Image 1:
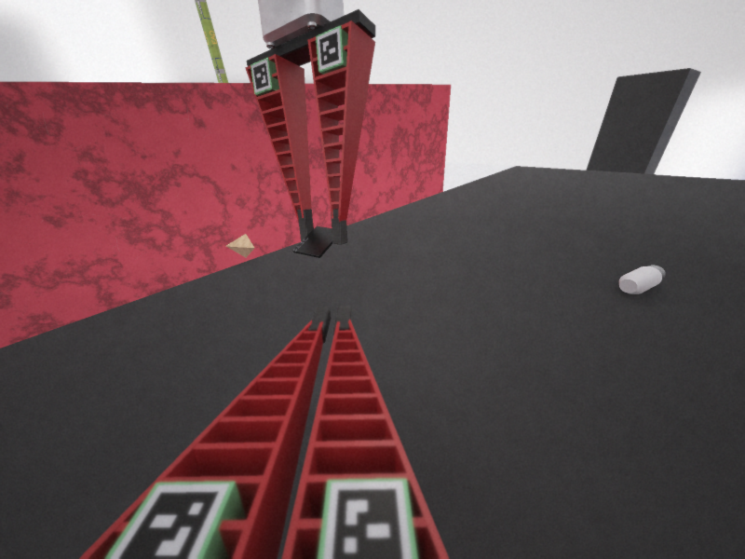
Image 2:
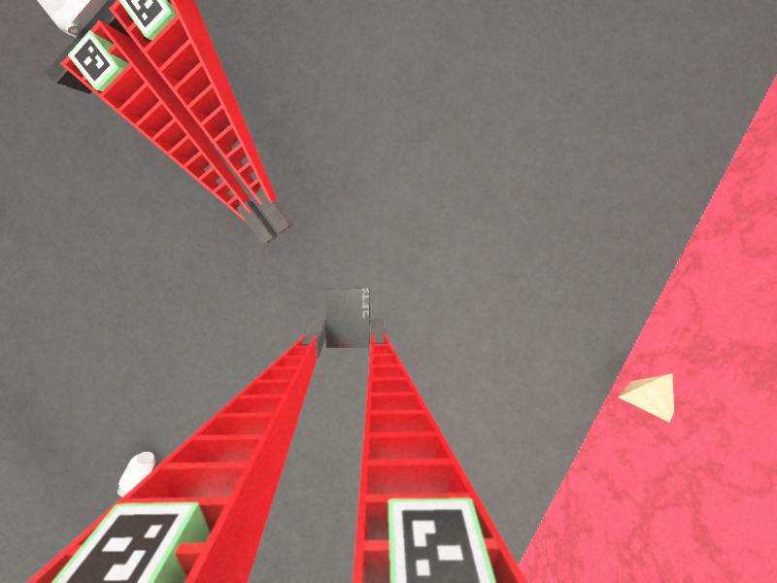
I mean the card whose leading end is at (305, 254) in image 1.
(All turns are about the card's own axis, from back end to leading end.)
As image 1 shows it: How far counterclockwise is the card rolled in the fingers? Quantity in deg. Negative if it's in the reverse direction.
-6.7
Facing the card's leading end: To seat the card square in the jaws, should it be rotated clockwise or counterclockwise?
Counterclockwise
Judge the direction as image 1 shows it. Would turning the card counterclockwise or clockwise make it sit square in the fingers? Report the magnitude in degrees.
Counterclockwise, 6.7°
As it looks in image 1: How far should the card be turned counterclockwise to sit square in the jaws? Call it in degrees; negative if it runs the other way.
6.7
